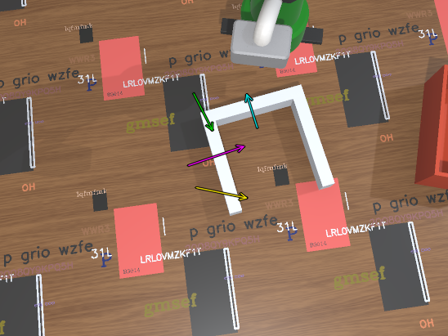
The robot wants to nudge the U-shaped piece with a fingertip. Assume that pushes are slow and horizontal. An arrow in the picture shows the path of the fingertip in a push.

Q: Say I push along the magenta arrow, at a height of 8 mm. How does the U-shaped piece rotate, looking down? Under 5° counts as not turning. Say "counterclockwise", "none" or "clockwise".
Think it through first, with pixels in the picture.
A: The push goes from (188, 165) to (243, 146).
In the picture, it goes mostly right.
The center of mass is at (261, 137).
The push's line passes through the center of mass.
Pushing right, through the center of mass, slides it with almost no turn.
Answer: none
